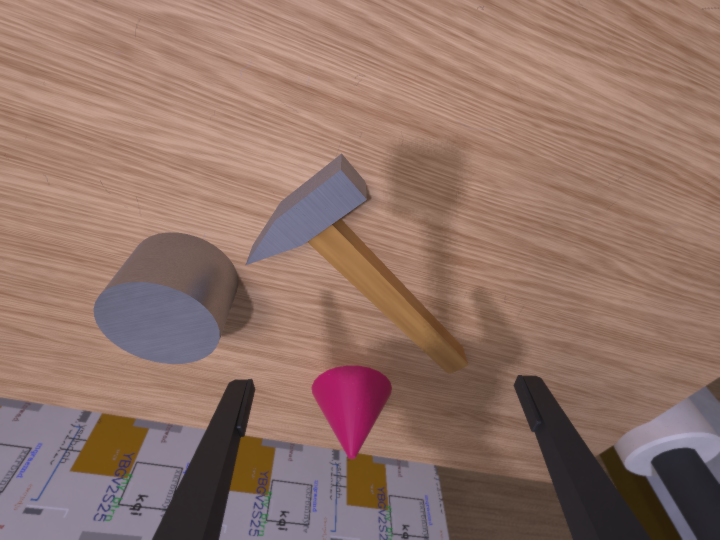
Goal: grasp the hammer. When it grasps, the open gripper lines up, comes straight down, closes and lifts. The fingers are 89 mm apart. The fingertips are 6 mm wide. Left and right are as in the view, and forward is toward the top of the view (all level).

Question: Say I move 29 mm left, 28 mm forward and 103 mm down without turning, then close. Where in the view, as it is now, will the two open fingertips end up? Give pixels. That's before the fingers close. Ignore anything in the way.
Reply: (227, 175) and (403, 174)

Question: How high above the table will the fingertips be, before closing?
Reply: 16 mm

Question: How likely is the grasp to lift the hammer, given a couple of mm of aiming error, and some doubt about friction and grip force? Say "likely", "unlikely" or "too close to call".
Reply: unlikely

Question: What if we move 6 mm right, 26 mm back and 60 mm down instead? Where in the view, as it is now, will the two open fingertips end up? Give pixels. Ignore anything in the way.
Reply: (299, 312) and (474, 310)

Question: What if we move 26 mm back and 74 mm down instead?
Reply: (290, 294) and (456, 292)
